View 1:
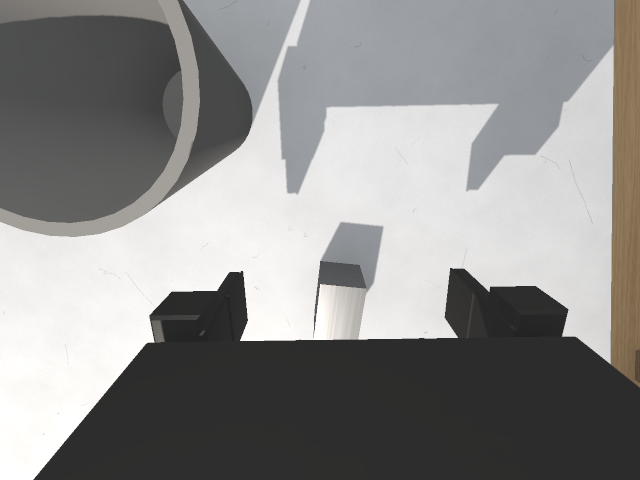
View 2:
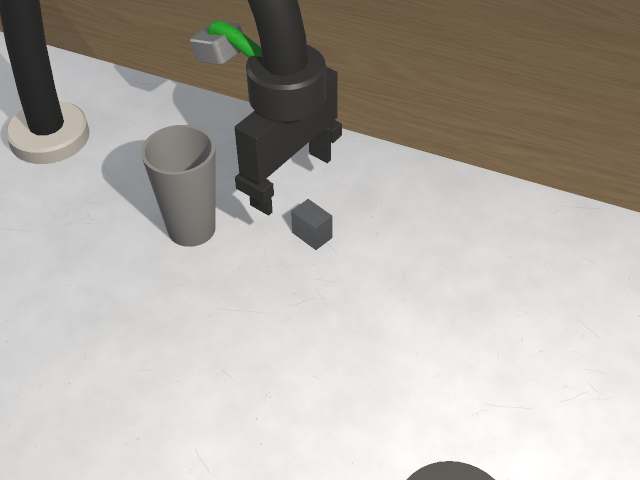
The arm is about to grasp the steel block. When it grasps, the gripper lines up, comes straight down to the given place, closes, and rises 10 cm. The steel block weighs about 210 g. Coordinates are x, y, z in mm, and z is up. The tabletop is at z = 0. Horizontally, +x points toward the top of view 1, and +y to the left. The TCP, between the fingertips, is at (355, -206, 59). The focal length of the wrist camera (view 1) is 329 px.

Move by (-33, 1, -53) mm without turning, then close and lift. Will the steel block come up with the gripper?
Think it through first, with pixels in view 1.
Open fingertips: (265, 304) and (407, 302)
Their height above the table: 6 mm
Way in: clear.
The fingers overlap it by 26 mm from their tips.
Width at the pads: 26 mm
Once gripped, the pads press on it head-on.
Weight: about 210 g
Center of mass: (337, 301), 9 mm horizontally from the middle of where it's gripped
The pads can hold that.
Answer: Yes.

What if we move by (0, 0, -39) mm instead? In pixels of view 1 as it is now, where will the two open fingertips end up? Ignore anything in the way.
(261, 262) and (420, 260)

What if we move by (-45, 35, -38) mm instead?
(204, 334) and (353, 332)
